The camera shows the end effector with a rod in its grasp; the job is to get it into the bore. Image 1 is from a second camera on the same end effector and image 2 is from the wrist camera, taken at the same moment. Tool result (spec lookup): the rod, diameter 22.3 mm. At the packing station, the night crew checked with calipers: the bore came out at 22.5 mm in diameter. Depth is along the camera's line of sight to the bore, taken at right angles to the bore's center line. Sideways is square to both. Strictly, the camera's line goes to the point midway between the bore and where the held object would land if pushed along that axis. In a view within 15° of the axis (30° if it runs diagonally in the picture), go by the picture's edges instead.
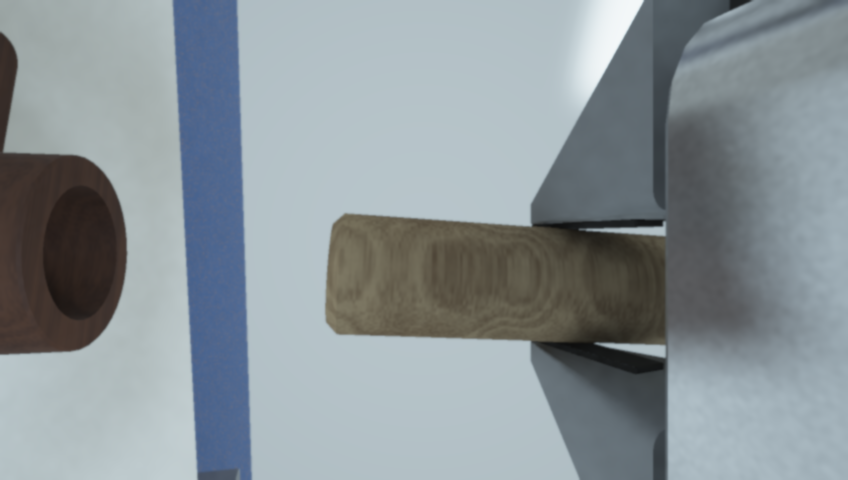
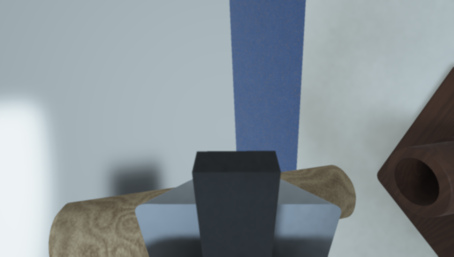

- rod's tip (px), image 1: (330, 272)
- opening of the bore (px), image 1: (85, 252)
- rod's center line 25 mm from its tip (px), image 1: (462, 279)
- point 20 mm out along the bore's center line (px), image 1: (213, 251)
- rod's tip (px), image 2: (339, 190)
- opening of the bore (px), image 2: (414, 181)
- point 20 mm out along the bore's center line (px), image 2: (376, 187)
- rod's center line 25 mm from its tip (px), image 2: (287, 199)
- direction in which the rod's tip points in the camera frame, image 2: [0.97, -0.09, 0.23]
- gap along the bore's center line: 40.4 mm
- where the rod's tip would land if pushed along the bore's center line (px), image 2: (420, 176)
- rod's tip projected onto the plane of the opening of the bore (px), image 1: (80, 276)

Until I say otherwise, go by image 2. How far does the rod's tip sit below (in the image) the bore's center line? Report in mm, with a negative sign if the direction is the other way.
-1.5

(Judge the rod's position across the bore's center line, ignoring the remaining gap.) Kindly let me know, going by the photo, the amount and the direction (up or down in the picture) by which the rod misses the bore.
Up, 1.5 mm

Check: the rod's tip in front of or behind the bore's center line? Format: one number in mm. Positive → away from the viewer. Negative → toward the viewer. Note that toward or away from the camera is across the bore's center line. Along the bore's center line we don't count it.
-3.9

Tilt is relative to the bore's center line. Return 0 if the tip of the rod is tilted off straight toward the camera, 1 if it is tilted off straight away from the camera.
1

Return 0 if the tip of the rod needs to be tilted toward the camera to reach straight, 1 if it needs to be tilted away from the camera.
0

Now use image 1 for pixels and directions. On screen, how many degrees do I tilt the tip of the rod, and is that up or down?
4°, down

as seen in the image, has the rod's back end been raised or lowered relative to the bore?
it's been lowered.

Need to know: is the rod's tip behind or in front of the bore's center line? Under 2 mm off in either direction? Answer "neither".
neither

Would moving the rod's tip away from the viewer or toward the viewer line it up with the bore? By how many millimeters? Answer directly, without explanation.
1.2 mm away

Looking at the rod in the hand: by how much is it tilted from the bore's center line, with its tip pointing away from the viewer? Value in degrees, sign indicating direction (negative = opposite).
+4

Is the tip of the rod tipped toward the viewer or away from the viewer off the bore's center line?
away
